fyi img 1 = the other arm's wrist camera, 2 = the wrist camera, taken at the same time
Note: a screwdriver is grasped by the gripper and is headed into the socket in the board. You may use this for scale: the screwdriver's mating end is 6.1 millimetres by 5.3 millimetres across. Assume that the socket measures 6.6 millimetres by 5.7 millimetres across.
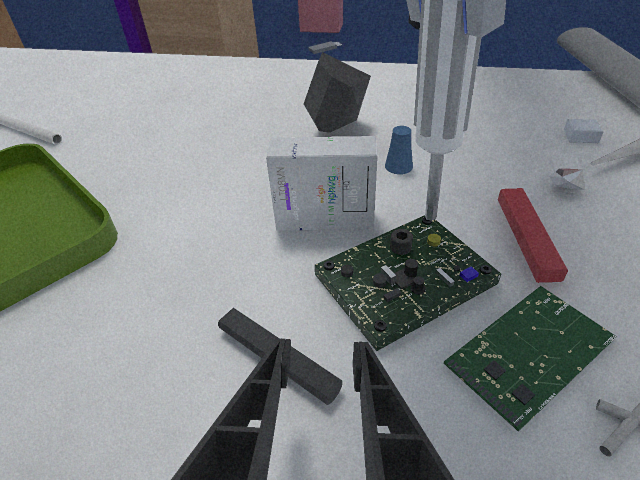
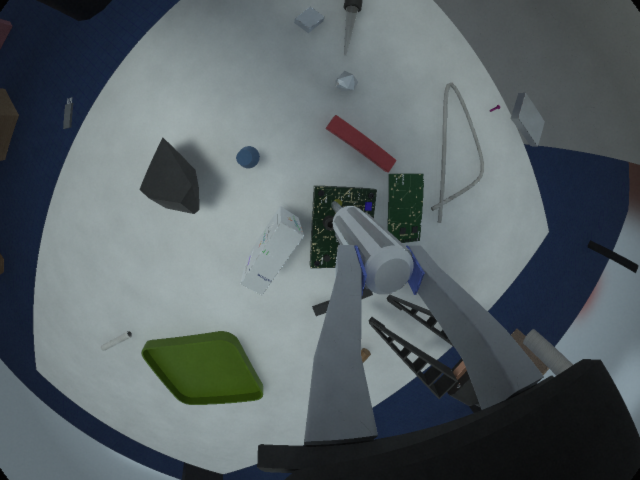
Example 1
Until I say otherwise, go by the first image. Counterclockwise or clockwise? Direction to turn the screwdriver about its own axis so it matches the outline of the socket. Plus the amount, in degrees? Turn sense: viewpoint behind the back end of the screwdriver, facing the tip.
Unclear from this view: somewhere between 19° clockwise and 10° counterclockwise. A closer look or another angle would help.

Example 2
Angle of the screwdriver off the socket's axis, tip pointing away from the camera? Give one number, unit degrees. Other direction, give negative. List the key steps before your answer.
If it were straight, the screwdriver would be seen about 50° from end-on
It's seen about 50° from end-on
Its back end leans 50 - 50 = 0°
Answer: 0

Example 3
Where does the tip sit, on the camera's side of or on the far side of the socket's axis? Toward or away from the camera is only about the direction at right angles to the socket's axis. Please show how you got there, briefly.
The first image: tip at (430, 217), socket at (402, 235)
The second image: tip at (334, 204), socket at (331, 224)
Let g be the gap along the axis, d the offset away from the first image's camera, and s the offset to the right in the first image
s ≈ 13.2 mm
In the first image it looks 10.8 mm out along the axis: 0.74 g + 0.67 d - 0.02 s = 10.8
In the second image it looks -11.0 mm out along the axis: 0.35 g - 0.93 d - 0.12 s = -11.0
Solving: g = 4.3 mm, d = 11.7 mm
Answer: Far side

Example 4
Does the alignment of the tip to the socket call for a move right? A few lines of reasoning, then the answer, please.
Tip at (430, 217), socket at (402, 235)
Gap along the axis ≈ 4.3 mm
Pushed straight in, it lands at (429, 223)
Its miss has a component of 25.9 px right
Scale that way ≈ 1.96 px/mm
Offset = 25.9 / 1.96 = 13.2 mm
Answer: No

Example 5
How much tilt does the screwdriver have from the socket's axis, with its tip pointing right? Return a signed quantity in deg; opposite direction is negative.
2

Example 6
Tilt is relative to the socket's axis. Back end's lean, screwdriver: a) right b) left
b
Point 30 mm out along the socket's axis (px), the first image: (407, 188)
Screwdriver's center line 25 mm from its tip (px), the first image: (434, 178)
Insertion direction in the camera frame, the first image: [0.04, 0.73, 0.68]
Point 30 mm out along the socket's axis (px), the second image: (339, 236)
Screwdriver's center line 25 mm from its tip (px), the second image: (341, 213)
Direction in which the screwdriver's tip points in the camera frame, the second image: [-0.14, -0.37, 0.92]
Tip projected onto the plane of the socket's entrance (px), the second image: (333, 203)

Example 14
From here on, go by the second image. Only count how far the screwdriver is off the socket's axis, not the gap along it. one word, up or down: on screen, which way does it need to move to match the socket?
down

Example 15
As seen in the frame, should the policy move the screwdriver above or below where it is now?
Below
